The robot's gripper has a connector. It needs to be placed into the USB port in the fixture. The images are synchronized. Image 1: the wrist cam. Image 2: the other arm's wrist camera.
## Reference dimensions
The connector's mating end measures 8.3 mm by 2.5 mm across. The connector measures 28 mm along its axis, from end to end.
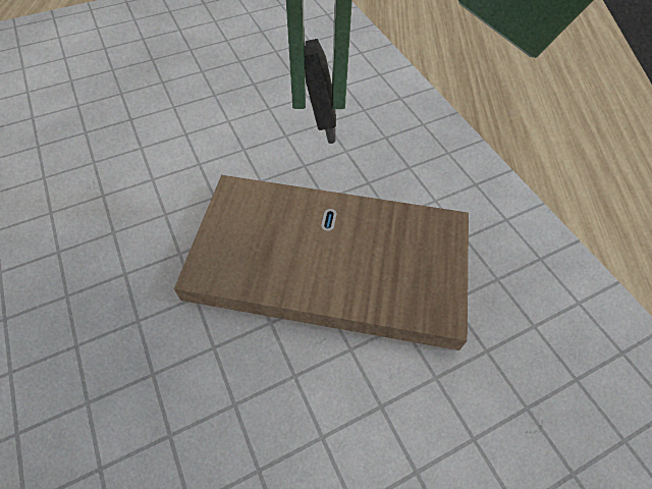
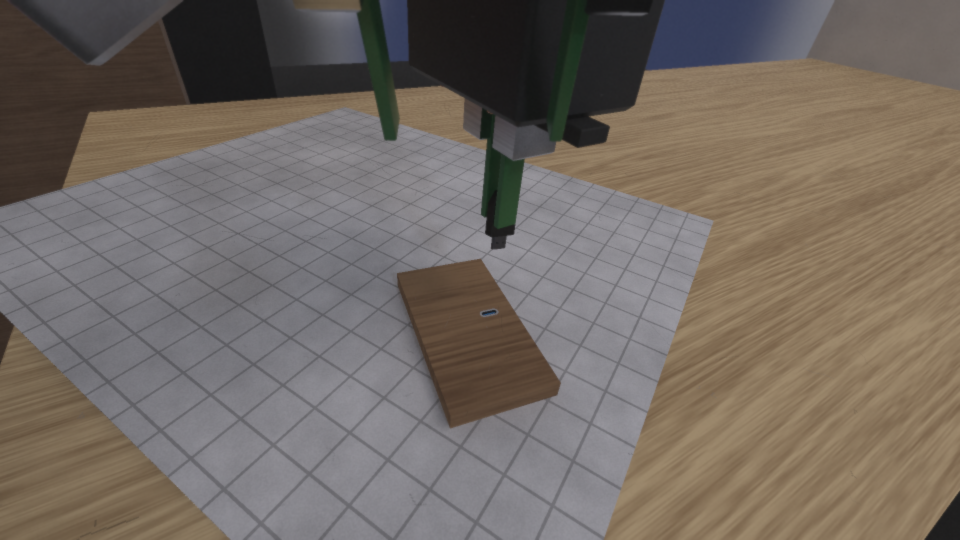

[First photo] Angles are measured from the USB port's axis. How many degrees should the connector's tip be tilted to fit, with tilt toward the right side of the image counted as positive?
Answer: -13°
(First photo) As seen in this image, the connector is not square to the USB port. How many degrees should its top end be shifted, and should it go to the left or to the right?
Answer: 13 degrees, to the right
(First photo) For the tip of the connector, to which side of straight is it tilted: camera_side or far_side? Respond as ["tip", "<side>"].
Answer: ["tip", "camera_side"]
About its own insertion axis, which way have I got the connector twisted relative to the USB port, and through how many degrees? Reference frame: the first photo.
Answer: Counterclockwise, through 11 degrees.
